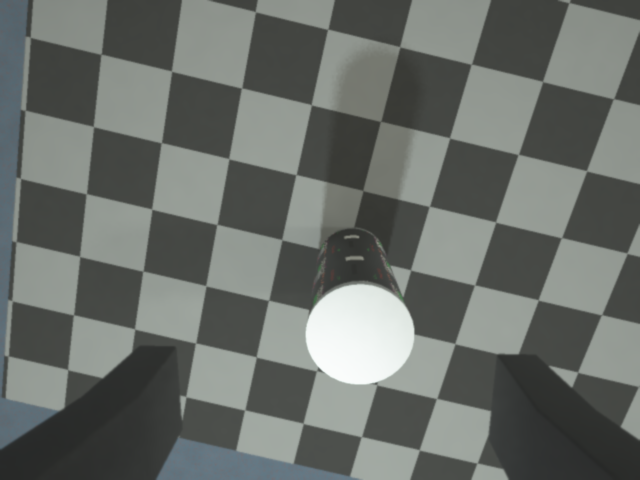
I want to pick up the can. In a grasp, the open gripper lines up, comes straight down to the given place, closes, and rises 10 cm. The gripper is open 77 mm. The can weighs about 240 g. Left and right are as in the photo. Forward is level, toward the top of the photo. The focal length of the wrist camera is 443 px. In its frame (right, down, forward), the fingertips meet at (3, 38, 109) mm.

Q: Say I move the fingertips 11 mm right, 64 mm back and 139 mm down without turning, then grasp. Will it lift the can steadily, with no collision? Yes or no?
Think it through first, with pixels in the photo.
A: Open fingertips: (288, 354) and (420, 357)
Their height above the table: 99 mm
Way in: clear.
The fingers overlap it by 35 mm from their tips.
They meet a corner or a slope.
That's too steep for friction to hold.
Answer: No

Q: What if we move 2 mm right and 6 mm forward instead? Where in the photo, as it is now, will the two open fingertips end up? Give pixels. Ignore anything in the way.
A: (185, 367) and (502, 375)

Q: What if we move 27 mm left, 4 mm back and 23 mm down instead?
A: (121, 357) and (374, 363)

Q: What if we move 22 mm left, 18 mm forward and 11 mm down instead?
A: (106, 303) and (398, 309)

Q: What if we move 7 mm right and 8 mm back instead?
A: (209, 416) and (518, 425)

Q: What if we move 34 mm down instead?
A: (216, 330) and (455, 335)

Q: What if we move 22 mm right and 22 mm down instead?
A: (279, 349) and (544, 355)

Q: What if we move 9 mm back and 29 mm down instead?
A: (213, 363) and (457, 369)

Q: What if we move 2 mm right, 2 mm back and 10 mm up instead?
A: (174, 422) and (515, 432)
